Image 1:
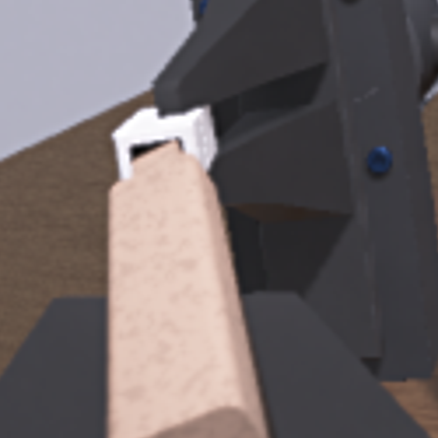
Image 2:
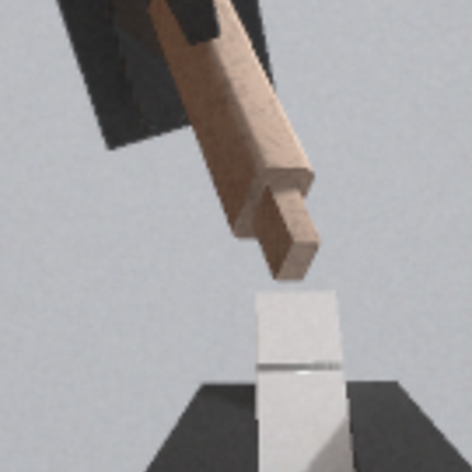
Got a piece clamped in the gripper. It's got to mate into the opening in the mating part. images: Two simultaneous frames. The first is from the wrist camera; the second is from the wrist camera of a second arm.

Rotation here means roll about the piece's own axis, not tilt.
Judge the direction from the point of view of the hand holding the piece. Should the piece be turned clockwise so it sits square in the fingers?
Yes
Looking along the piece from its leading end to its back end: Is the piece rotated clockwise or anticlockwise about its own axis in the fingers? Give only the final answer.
Clockwise
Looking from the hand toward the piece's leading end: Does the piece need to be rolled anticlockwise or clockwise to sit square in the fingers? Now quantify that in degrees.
Clockwise, 28°
